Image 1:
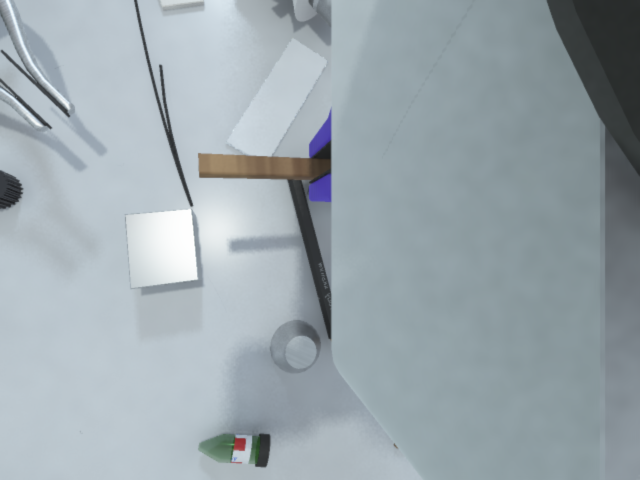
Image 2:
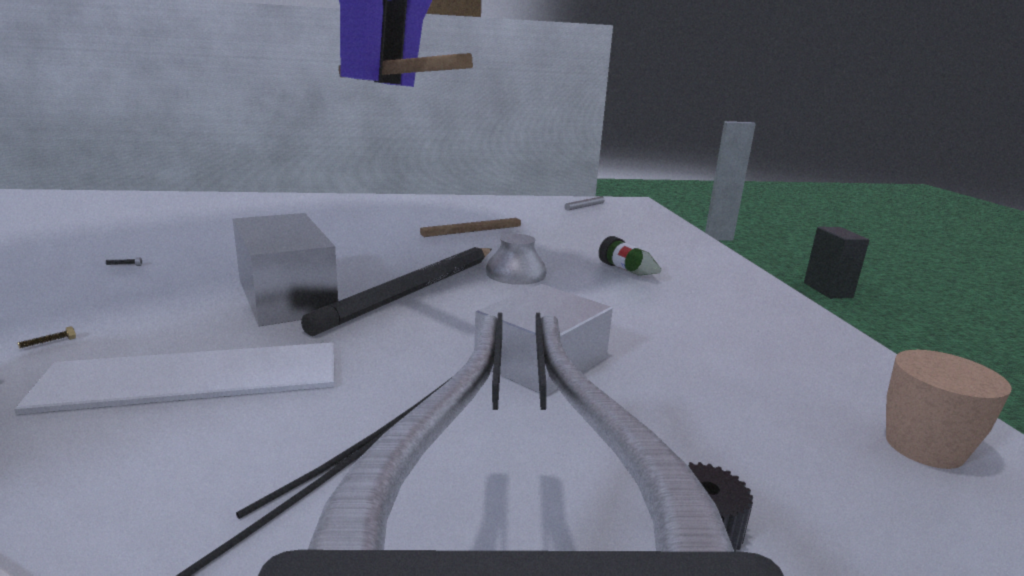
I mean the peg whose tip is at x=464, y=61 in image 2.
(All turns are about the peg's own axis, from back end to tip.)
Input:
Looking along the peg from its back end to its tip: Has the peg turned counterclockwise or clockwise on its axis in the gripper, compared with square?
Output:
Clockwise
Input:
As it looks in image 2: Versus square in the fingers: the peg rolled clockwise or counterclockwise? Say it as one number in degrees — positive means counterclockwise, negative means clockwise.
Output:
12
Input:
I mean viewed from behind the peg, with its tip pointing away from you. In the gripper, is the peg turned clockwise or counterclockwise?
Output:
Clockwise
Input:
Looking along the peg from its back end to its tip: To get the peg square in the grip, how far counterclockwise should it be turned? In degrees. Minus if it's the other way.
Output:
12
